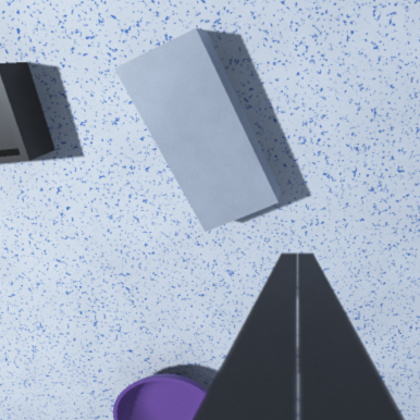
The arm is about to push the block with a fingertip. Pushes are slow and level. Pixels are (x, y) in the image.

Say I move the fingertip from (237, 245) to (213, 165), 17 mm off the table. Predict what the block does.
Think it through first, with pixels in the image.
In the image, it goes mostly up.
The center of mass is at (205, 134).
The push's line passes through the center of mass.
Pushing up, through the center of mass, slides it with almost no turn.
Answer: It slides along with almost no turn.
